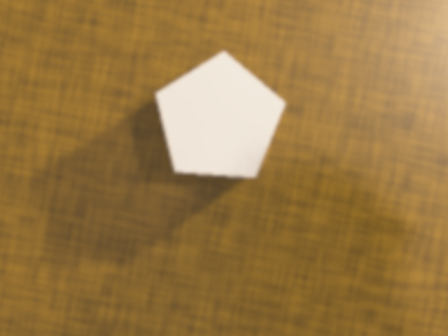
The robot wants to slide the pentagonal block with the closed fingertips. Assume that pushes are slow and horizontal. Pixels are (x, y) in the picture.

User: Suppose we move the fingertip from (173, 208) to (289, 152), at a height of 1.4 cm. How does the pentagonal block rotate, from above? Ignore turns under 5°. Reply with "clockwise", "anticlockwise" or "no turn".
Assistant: anticlockwise
